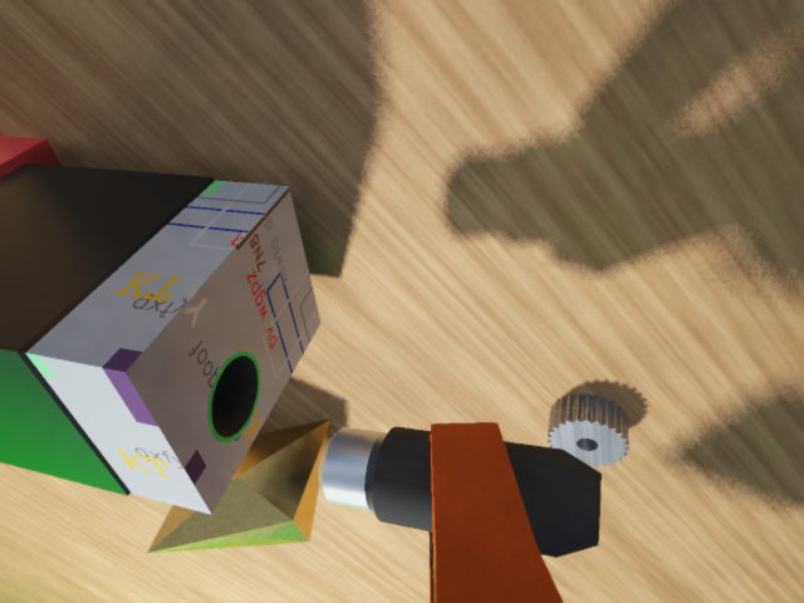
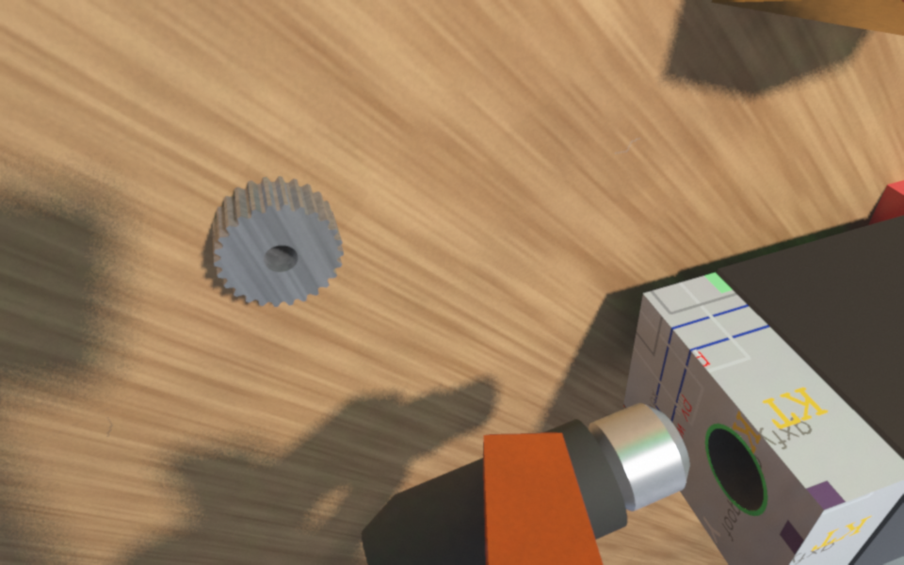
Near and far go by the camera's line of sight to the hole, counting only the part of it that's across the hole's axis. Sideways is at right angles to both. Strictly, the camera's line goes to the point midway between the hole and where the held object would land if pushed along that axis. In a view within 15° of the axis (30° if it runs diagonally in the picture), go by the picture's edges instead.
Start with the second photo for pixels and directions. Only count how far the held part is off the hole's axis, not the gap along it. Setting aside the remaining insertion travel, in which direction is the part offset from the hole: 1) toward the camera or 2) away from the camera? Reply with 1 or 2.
1

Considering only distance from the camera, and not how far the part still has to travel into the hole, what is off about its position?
It is too close to the camera

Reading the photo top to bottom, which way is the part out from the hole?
Toward the top

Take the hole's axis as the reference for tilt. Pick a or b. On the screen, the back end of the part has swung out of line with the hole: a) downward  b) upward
a

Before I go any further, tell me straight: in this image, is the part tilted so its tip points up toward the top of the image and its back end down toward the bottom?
Yes

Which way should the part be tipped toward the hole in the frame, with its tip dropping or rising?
dropping

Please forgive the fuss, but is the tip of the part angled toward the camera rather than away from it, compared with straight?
Yes

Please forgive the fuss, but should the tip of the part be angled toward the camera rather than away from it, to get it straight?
No

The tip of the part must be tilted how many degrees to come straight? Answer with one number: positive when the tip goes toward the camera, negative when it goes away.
-6°
